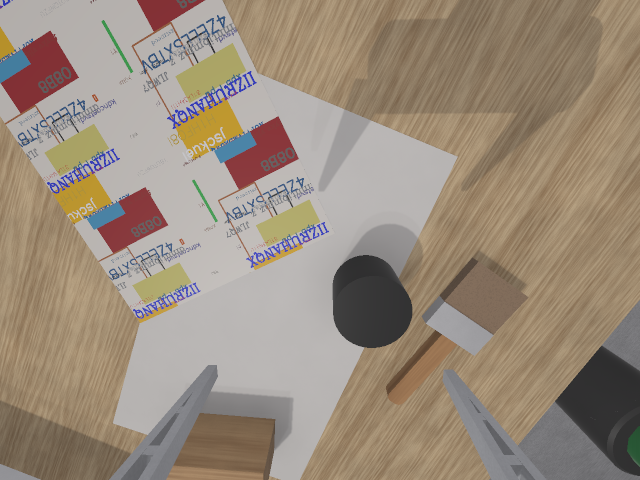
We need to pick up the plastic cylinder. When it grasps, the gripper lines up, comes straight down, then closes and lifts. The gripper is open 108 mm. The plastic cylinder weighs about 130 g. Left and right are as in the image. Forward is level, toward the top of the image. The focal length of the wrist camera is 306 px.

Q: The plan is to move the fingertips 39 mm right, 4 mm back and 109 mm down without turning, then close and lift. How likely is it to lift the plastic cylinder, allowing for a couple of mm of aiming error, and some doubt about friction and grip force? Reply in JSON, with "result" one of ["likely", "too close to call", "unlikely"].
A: {"result": "likely"}
